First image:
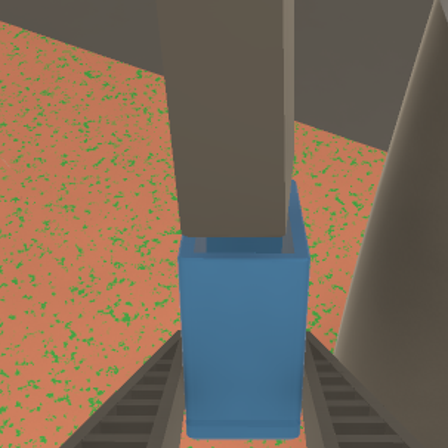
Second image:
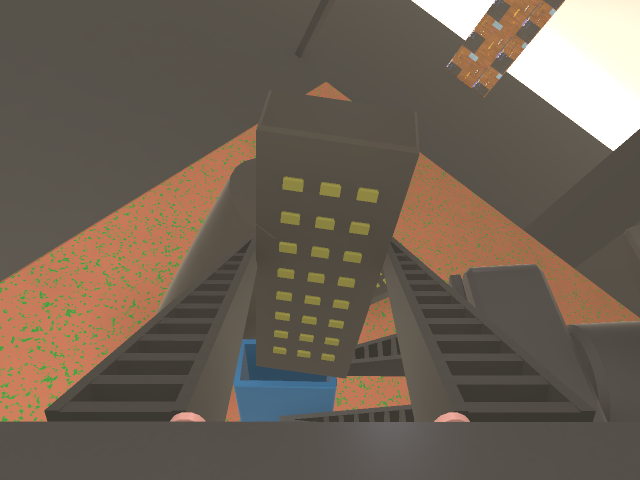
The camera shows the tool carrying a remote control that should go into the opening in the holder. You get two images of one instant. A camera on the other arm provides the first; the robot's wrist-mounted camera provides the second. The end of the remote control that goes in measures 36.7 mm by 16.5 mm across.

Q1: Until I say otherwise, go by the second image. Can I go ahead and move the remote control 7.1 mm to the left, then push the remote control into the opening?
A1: Not yet. Tilt the remote control's rear end 3.6° to the left and 3.0° further from the camera, pivoting on its leading end. Roll it 5.5° anticlockwise, as seen from its rear end. Then make that move, and guide it straight in.
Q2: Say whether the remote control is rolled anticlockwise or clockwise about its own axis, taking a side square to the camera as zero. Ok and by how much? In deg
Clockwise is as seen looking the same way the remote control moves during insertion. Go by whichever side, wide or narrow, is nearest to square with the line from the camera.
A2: 1.1° anticlockwise
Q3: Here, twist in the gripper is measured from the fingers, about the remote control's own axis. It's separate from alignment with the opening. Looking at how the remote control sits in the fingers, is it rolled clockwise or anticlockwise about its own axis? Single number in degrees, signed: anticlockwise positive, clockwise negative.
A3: -5.7
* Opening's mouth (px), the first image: (244, 213)
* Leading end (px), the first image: (244, 193)
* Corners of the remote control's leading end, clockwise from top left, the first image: (216, 158), (289, 158), (280, 237), (188, 237)
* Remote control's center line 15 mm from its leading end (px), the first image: (240, 108)
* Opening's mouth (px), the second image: (286, 362)
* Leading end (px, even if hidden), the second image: (303, 354)
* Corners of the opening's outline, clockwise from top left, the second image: (244, 343), (329, 345), (330, 382), (239, 380)
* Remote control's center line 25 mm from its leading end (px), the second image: (308, 323)
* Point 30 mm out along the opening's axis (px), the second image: (285, 322)
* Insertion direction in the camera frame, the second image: [-0.04, 0.70, 0.72]
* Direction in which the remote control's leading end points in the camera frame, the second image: [-0.10, 0.66, 0.75]
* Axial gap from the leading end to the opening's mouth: 6.5 mm
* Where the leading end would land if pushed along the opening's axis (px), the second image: (303, 362)
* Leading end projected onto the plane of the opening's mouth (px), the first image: (244, 227)
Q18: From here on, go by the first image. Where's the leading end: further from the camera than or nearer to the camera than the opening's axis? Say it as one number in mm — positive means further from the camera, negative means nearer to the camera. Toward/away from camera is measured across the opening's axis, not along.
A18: -7.1
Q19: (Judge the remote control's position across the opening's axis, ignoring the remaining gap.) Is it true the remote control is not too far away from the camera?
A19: Yes
